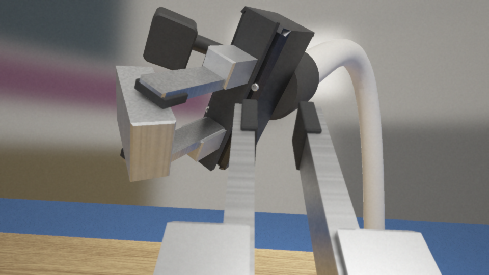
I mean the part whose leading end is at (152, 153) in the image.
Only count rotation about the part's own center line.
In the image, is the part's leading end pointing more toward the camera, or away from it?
Toward

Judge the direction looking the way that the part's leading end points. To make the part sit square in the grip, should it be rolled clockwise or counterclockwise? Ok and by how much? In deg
8.9° counterclockwise

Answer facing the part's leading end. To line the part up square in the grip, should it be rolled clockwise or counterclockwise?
Clockwise

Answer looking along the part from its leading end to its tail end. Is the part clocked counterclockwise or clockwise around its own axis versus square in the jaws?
Counterclockwise

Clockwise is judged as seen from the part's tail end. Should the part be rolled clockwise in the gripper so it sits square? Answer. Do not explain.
No
